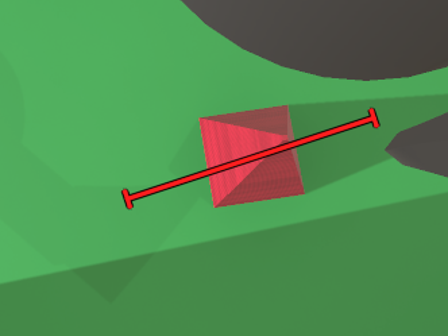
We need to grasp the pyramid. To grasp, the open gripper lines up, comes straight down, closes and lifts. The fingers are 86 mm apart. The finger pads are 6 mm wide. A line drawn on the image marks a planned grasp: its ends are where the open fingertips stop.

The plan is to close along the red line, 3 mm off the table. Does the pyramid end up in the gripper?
Yes
